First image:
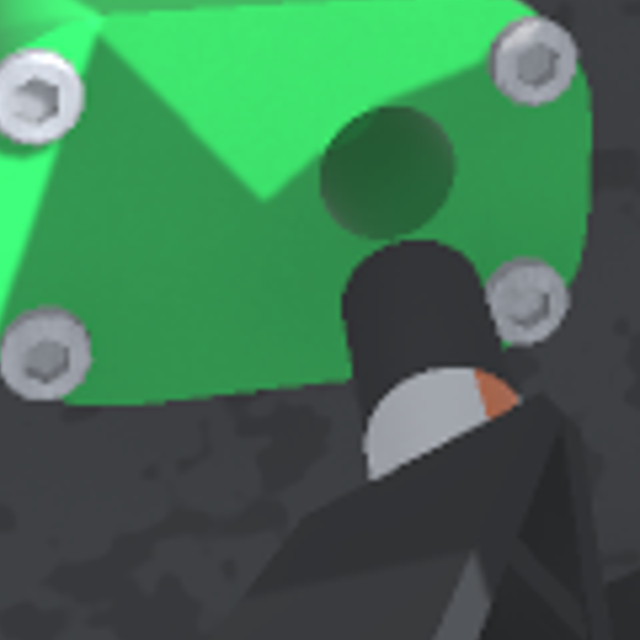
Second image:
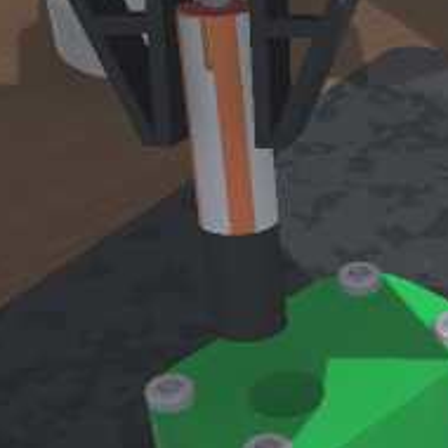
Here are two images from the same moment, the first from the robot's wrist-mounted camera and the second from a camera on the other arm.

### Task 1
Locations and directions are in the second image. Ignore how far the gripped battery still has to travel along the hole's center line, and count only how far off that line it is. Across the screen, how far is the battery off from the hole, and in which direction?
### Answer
3.9 mm to the left
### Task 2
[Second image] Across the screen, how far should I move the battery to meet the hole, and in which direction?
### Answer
3.9 mm to the right
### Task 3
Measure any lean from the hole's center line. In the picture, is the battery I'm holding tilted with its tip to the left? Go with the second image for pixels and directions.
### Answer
Yes
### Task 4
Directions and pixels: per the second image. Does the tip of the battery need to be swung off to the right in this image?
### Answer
Yes.
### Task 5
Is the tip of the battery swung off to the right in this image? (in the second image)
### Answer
No.
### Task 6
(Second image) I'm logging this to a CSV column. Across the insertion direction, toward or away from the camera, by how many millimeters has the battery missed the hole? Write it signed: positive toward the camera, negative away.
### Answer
-5.5
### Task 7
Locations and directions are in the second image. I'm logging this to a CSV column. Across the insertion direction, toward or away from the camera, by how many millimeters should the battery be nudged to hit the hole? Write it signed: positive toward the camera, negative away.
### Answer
5.5
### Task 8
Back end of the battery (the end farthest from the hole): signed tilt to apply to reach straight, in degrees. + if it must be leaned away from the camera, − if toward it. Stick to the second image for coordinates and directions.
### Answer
-11°
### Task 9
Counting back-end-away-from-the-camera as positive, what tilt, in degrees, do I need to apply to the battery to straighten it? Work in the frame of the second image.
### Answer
-11 degrees
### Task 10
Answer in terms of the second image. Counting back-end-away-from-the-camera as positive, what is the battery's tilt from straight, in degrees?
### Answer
11 degrees
